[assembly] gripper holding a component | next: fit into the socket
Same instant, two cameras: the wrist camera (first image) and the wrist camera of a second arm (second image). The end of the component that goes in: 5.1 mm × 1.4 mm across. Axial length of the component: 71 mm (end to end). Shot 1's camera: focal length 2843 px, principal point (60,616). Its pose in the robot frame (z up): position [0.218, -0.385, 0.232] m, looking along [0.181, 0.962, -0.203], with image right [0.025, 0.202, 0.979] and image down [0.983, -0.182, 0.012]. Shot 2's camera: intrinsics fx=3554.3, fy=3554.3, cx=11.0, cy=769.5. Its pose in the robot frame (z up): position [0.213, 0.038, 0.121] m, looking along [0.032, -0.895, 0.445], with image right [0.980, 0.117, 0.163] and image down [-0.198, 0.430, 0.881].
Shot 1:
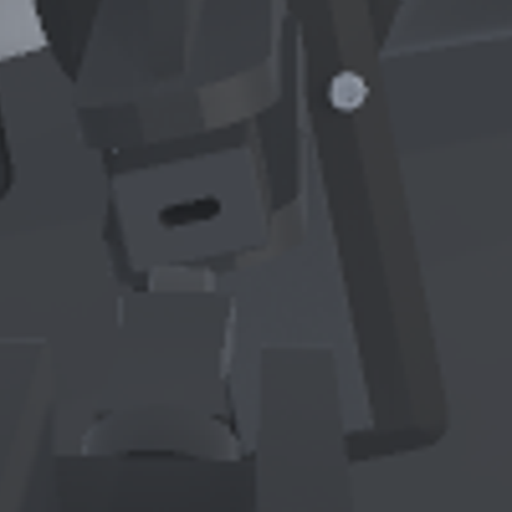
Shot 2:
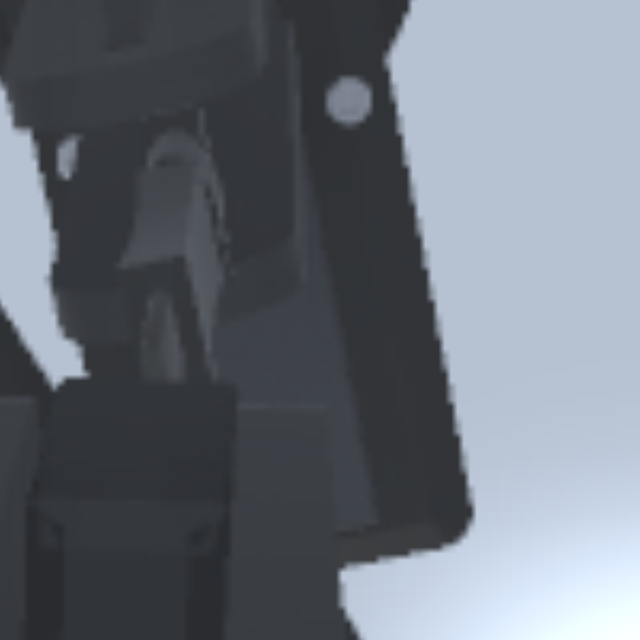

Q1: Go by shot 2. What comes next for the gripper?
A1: Turn the component 14 deg anticlockwise, as seen from its tail end. Then slide it straight in.
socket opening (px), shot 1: (189,212)
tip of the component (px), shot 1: (181,275)
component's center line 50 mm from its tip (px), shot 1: (159,456)
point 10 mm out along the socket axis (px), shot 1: (186,237)
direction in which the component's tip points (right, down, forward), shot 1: [0.07, -0.35, 0.94]
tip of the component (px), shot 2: (157,387)
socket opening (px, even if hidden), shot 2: (144,500)
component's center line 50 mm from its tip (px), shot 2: (181,219)
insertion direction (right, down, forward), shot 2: [-0.07, 0.34, -0.94]
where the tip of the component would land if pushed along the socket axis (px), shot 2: (141,500)
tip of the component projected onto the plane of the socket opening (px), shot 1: (189,211)
